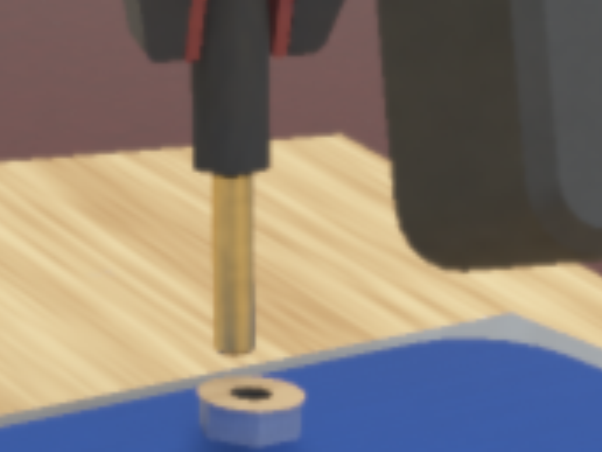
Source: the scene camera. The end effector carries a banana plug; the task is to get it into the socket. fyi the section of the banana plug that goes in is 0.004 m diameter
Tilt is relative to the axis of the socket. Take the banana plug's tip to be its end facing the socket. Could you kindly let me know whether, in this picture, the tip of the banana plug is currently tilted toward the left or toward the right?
The tip is tilted toward the right.
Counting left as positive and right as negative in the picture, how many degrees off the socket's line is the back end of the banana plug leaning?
4°
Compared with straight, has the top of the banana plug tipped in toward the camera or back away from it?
It has tipped 5 degrees back away from the camera.
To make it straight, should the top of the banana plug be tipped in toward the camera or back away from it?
It should be tipped 5 degrees in toward the camera.
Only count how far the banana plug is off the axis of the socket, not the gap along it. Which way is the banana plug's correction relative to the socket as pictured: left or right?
Right
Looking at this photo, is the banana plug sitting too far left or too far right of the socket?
It's sitting too far left.
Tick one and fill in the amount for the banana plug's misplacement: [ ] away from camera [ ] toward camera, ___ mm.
Away from camera, 3.6 mm
